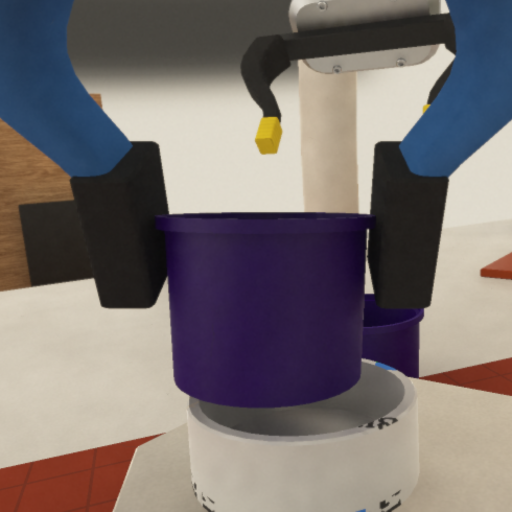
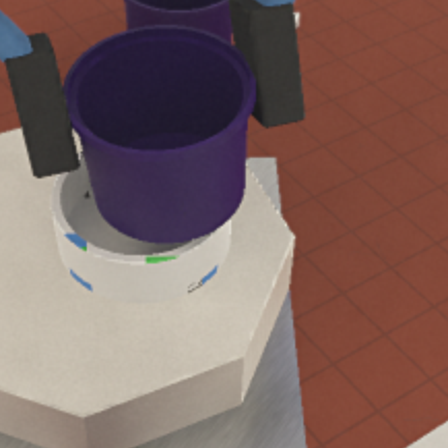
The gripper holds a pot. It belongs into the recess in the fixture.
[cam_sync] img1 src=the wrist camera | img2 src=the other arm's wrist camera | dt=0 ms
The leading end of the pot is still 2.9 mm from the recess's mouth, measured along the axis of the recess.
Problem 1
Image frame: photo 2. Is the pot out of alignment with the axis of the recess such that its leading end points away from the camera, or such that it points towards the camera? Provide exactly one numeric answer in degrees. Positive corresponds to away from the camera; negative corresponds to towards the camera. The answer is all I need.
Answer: 0.6
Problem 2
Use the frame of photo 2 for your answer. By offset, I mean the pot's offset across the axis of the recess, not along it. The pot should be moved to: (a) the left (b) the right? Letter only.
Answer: a
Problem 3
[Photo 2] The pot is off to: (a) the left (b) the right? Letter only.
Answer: b
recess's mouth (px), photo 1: [302, 388]
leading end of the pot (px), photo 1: [268, 370]
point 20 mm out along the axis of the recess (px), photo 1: [296, 277]
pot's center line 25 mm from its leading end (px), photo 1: [267, 233]
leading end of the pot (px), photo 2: [169, 185]
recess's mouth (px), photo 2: [141, 193]
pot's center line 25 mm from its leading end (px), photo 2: [160, 98]
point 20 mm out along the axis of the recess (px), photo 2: [137, 125]
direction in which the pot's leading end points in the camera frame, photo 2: [0.01, 0.62, 0.79]
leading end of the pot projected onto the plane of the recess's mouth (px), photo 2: [170, 194]
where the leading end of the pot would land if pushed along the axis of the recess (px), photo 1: [269, 386]
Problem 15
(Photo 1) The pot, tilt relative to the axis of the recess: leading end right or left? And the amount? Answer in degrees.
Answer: left, 2.7 degrees
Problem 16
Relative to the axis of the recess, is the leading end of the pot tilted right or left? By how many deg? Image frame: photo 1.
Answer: left, 2.7 degrees
